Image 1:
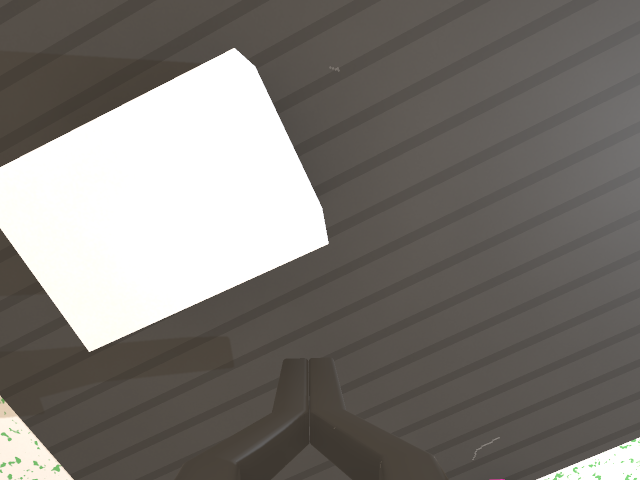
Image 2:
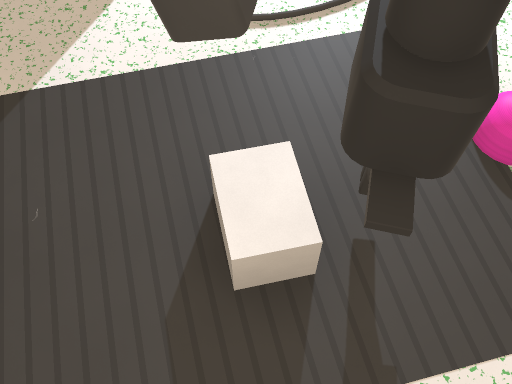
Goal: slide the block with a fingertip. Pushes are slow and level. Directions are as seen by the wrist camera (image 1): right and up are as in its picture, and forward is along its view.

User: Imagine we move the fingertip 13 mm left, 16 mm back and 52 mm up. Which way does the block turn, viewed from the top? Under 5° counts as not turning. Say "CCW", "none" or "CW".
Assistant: CCW

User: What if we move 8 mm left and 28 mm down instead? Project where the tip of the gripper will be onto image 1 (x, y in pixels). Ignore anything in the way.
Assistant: (283, 460)

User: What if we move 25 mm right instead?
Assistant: (386, 374)
